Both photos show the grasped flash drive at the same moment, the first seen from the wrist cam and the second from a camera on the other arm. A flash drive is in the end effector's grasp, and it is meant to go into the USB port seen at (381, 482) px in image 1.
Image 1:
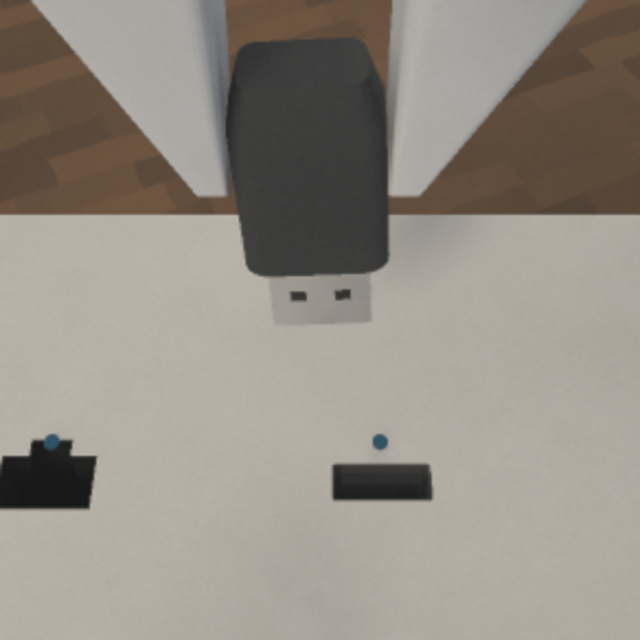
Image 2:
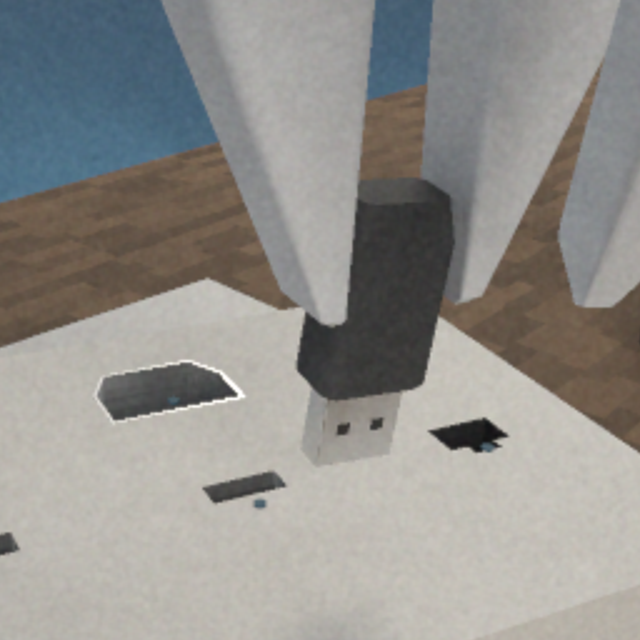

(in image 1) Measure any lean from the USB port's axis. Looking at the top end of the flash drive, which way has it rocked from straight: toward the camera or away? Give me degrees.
Away from the camera, 5°
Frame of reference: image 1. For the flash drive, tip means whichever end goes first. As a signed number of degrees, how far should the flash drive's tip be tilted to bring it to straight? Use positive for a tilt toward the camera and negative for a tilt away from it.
-5°
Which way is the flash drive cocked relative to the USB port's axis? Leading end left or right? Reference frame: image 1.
Right
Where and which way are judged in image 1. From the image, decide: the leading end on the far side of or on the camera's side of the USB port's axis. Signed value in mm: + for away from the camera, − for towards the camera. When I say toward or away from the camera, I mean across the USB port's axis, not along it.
15
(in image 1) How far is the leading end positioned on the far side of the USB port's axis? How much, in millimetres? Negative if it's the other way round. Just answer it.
15
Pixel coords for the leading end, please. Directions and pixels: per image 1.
(323, 310)
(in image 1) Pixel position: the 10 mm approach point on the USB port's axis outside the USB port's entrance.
(386, 443)
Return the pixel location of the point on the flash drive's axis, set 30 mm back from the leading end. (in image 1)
(307, 130)
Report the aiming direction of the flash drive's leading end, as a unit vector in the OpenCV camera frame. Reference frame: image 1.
[0.06, 0.75, 0.66]
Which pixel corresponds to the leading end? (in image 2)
(344, 452)
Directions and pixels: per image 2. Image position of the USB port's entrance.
(244, 486)
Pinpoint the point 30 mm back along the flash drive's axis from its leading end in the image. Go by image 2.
(383, 256)
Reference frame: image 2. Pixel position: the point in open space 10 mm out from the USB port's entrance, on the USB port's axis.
(247, 428)
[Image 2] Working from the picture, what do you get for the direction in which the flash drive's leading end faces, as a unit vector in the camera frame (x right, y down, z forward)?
[-0.13, 0.91, 0.39]
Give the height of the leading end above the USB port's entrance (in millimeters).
13 mm
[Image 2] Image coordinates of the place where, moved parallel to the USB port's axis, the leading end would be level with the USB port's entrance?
(338, 533)
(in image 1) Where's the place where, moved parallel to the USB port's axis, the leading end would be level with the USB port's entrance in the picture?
(322, 367)
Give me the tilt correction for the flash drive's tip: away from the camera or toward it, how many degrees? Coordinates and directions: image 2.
Toward the camera, 2°
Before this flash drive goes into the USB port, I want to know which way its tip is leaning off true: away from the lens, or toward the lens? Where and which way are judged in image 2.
Away from the lens
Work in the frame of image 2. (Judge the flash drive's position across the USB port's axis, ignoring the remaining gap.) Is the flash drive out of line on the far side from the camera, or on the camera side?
On the camera side, 10 mm.
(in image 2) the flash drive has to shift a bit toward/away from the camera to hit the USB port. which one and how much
away, 10 mm
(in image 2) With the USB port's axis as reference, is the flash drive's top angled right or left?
Right
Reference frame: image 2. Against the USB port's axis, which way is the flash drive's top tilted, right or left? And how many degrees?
Right, 6°
